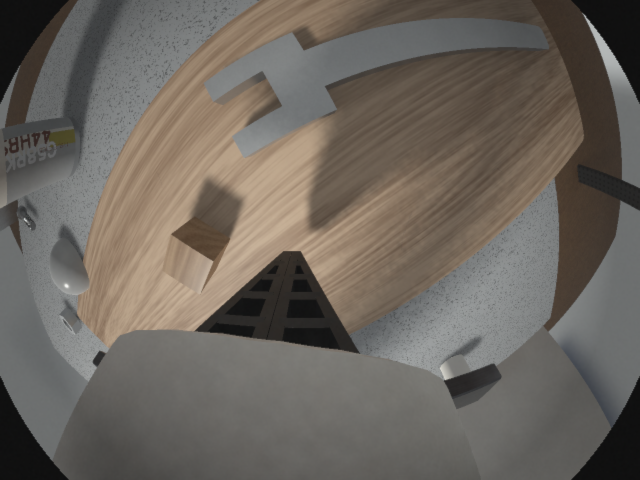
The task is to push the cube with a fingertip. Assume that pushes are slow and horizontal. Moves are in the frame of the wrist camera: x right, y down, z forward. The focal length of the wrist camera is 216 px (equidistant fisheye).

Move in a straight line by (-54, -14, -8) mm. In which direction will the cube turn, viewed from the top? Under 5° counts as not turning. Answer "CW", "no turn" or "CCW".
CCW

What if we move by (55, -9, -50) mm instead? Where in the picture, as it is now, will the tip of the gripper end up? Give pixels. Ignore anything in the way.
(468, 253)

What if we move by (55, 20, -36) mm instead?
(437, 332)
